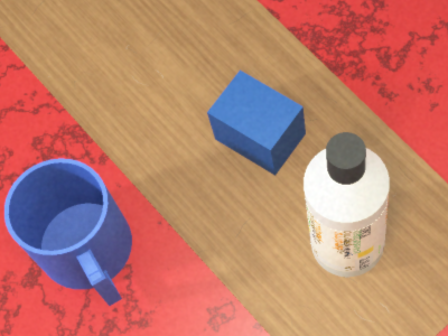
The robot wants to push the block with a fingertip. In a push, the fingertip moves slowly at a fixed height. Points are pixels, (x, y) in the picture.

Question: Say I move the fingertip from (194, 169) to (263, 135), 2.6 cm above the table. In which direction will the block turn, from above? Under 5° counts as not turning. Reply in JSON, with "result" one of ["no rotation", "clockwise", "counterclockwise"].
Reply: {"result": "counterclockwise"}
